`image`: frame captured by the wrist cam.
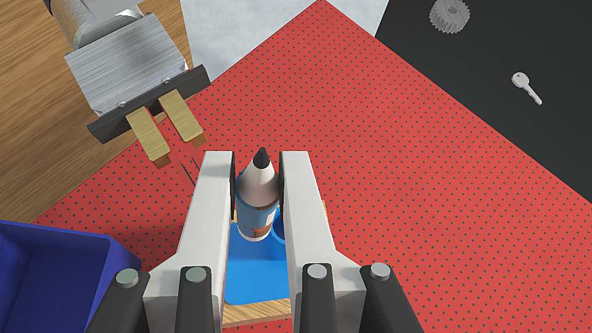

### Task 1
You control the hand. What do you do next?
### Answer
Tilt the held marker's back end 3° toward the top of the picture, pivoting on its bottom. Move the held marker 21 mm right and 10 mm toward the top of the picture. Then guide it straight in.
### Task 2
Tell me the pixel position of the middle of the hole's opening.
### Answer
(289, 224)
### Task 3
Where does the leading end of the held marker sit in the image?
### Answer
(254, 224)
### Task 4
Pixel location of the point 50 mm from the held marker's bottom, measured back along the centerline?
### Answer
(257, 200)
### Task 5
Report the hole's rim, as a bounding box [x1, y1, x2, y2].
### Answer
[272, 207, 306, 241]
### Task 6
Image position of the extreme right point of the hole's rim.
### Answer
(306, 224)
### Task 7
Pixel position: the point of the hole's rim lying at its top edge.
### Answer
(289, 207)
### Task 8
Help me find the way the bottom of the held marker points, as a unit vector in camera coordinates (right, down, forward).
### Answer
[-0.12, 0.33, 0.94]
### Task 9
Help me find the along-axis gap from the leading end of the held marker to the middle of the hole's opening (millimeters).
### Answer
32 mm
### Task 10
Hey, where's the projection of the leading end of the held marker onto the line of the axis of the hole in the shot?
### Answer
(294, 208)
